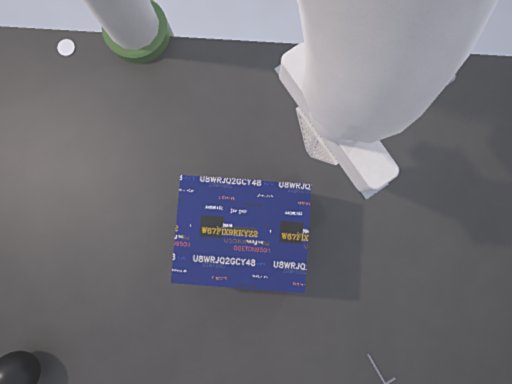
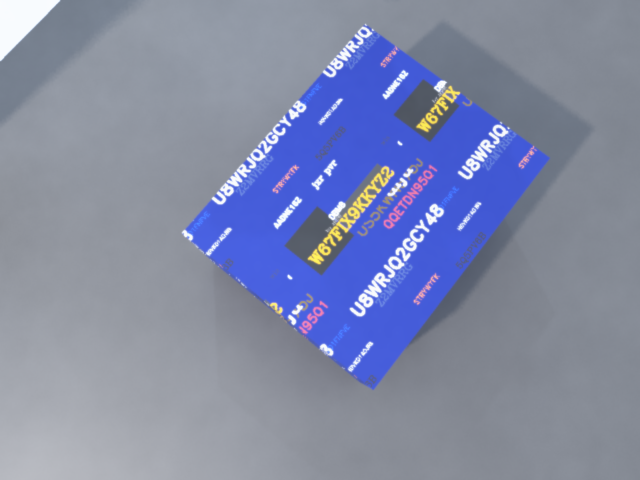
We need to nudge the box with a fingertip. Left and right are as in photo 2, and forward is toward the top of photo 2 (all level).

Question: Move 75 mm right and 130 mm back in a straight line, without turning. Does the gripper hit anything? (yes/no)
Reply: yes
